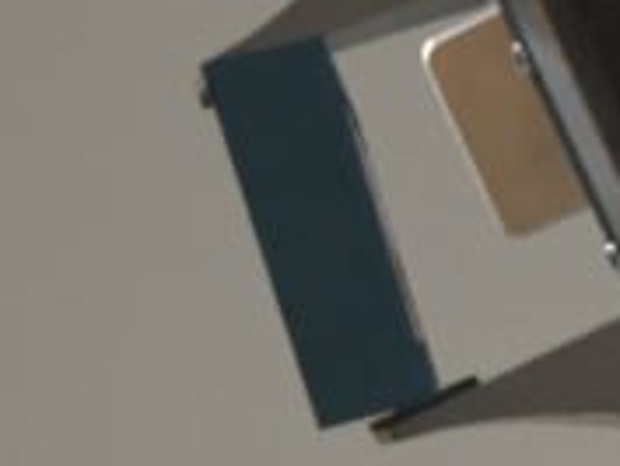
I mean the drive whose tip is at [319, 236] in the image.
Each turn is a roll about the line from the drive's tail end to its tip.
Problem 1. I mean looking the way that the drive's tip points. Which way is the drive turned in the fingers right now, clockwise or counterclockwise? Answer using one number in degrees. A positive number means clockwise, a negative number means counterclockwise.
-9.8
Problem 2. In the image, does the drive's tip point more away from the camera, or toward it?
toward
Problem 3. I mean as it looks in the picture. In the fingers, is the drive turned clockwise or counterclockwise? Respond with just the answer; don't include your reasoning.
clockwise
